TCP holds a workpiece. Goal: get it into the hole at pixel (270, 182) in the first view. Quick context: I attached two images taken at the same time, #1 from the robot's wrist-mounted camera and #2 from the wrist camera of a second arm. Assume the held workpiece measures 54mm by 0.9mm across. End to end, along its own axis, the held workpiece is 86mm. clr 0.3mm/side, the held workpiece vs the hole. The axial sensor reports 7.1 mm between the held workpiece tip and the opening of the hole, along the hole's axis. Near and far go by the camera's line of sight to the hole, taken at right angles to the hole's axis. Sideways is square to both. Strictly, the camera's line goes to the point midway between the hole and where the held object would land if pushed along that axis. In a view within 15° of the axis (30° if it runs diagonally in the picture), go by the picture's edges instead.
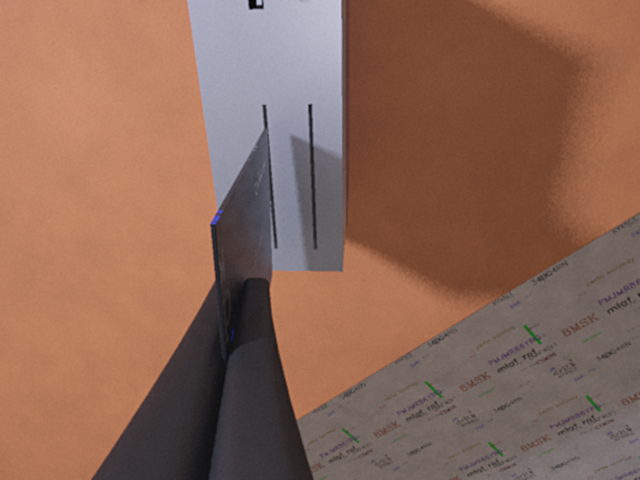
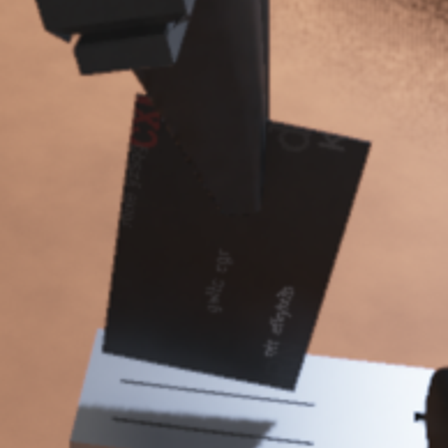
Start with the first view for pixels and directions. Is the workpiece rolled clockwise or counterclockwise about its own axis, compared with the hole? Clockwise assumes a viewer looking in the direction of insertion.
Clockwise
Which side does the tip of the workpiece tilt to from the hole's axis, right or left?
Left
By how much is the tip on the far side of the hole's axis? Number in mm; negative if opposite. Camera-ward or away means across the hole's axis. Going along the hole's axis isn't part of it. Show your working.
The first view: tip at (269, 205), hole at (270, 182)
The second view: tip at (198, 372), hole at (217, 393)
Let g be the gap along the axis, d the offset away from the first view's camera, and s the offset to the right in the first view
s ≈ 3.0 mm
In the first view it looks 7.6 mm out along the axis: 0.39 g + 0.92 d - 0.02 s = 7.6
In the second view it looks 5.0 mm out along the axis: 0.73 g + 0.31 d - 0.61 s = 5.0
Solving: g = 7.1 mm, d = 5.3 mm
=> 5.3
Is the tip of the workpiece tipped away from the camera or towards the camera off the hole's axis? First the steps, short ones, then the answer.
If it were straight, the workpiece would be seen about 26° from end-on
It's seen about 20° from end-on
Its rear end leans 26 - 20 = 6° towards the camera, so its tip points away from the camera
=> Away
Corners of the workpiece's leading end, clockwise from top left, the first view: (265, 131), (267, 131), (272, 270), (270, 270)
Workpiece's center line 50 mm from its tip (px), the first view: (250, 271)
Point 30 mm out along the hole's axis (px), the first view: (253, 217)
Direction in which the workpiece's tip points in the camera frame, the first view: [-0.01, -0.40, 0.92]
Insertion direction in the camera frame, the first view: [0.08, -0.46, 0.88]
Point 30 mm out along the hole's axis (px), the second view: (228, 310)
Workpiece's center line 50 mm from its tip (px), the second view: (228, 236)
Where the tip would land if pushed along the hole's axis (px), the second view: (195, 391)
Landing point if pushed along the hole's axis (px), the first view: (272, 197)
